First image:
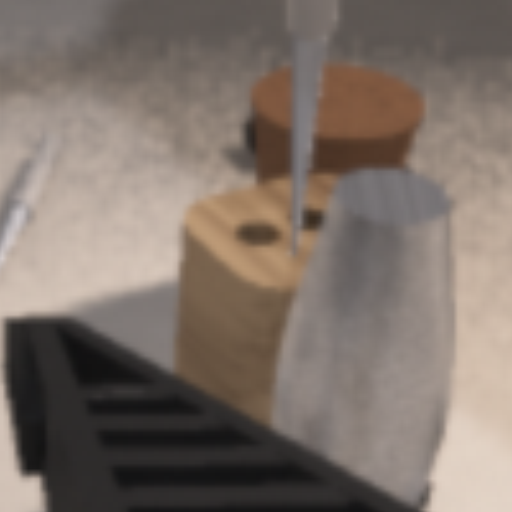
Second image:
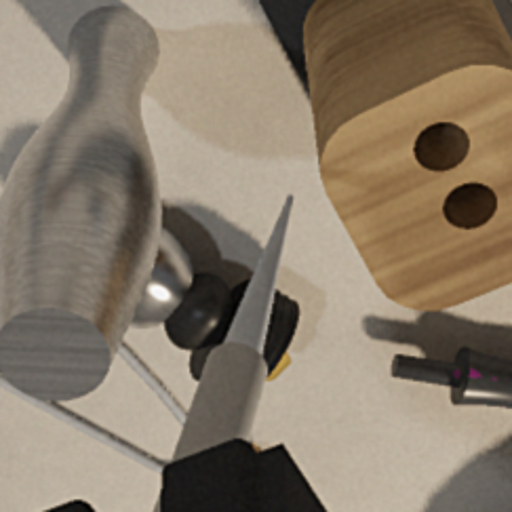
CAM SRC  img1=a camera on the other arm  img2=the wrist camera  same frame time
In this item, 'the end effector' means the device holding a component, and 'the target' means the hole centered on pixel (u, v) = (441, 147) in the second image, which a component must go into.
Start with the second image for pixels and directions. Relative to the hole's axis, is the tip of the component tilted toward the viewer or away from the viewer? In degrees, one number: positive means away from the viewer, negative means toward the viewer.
+6

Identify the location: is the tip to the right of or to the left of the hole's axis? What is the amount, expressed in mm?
left, 24.5 mm

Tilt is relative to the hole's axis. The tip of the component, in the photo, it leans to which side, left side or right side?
right

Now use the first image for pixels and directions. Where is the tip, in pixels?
(293, 254)

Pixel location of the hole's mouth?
(257, 233)

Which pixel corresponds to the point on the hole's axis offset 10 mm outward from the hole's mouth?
(262, 189)

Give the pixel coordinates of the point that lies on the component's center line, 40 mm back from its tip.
(307, 69)

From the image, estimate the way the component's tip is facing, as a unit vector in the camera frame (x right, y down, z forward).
[0.10, 0.75, 0.66]

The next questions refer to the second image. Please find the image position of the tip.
(290, 197)

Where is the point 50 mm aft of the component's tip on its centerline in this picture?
(234, 375)

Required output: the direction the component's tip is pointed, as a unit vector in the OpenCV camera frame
[0.23, -0.51, 0.83]

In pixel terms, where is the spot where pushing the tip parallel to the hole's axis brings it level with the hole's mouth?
(287, 164)

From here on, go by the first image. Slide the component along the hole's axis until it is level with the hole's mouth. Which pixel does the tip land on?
(287, 305)
